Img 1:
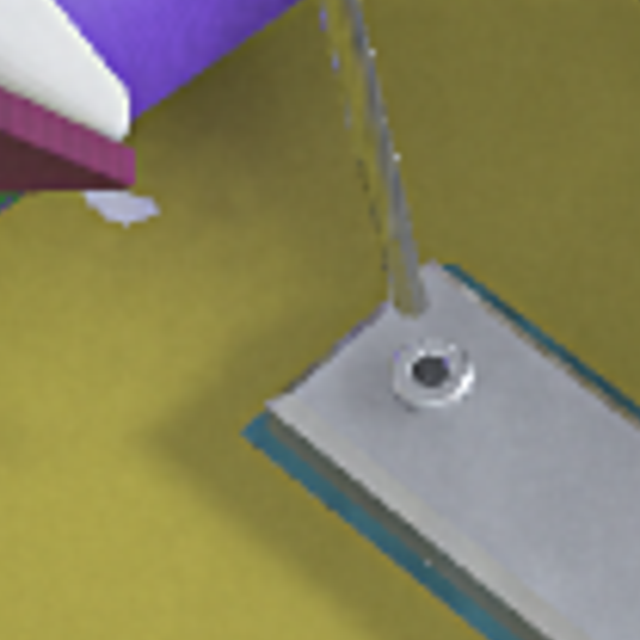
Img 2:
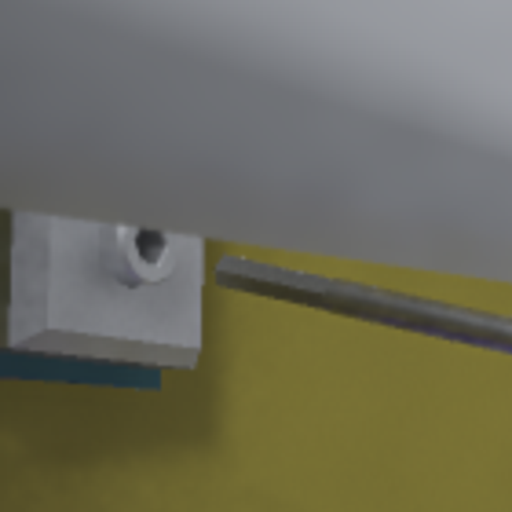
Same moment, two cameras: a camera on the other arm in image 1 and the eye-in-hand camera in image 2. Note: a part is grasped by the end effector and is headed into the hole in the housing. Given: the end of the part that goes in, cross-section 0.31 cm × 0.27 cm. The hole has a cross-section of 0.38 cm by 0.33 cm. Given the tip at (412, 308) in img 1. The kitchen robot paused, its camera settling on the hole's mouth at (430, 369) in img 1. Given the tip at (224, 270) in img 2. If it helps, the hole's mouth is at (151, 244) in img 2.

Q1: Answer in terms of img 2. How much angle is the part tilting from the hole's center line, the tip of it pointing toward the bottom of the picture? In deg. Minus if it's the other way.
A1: -12
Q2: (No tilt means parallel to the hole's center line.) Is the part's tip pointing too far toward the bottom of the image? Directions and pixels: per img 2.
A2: No
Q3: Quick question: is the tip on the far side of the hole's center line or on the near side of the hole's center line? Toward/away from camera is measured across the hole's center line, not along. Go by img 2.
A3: Near side
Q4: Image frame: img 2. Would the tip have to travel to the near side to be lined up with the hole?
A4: No
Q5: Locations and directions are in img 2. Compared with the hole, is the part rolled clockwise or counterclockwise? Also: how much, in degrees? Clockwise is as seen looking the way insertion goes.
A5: Can't tell exactly from this view: somewhere between 10 deg clockwise and 24 deg counterclockwise. I'd look again from closer, or from another side.
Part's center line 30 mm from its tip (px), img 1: (348, 45)
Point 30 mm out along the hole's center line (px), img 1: (426, 159)
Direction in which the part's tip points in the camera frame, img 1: [0.17, 0.61, 0.78]
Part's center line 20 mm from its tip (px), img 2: (445, 320)
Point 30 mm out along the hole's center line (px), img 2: (491, 243)
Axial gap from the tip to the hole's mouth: 6.8 mm
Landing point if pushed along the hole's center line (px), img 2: (148, 270)
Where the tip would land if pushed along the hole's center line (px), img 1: (413, 352)
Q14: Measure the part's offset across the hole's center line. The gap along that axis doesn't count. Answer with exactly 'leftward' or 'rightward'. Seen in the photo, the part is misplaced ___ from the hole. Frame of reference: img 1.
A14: leftward
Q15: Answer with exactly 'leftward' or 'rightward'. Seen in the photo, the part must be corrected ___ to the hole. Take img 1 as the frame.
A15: rightward
